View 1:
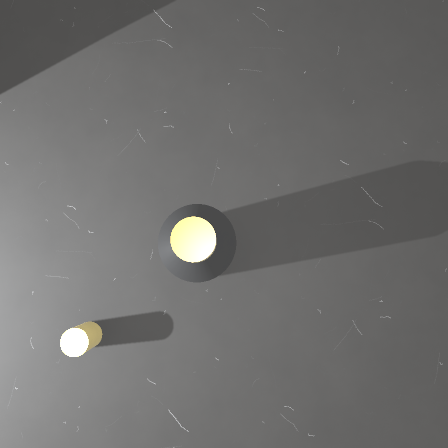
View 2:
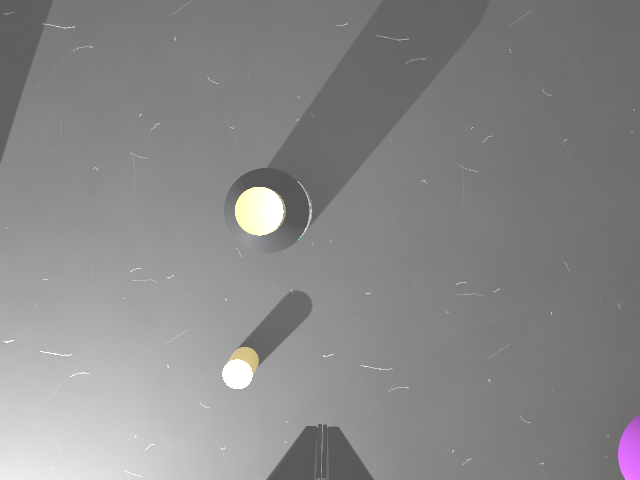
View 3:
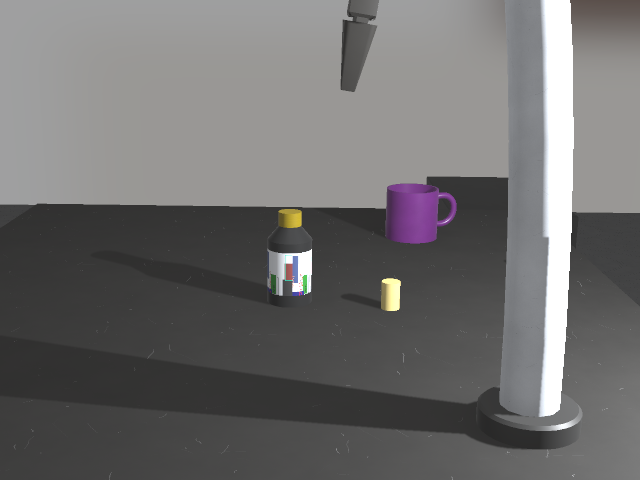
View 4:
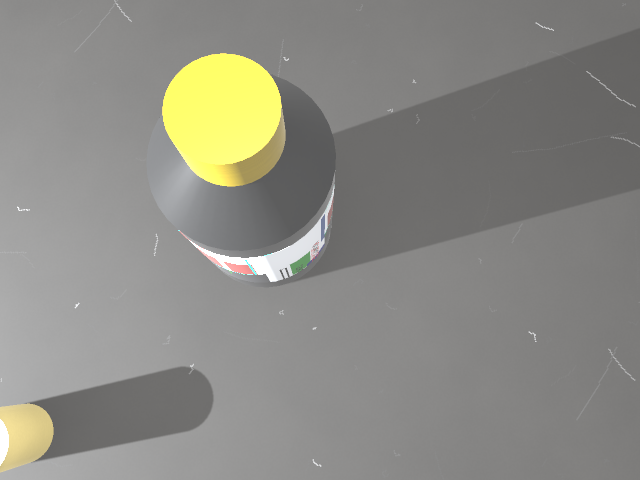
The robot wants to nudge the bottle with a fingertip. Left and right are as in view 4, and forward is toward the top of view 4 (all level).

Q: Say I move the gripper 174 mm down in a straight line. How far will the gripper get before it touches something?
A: All the way
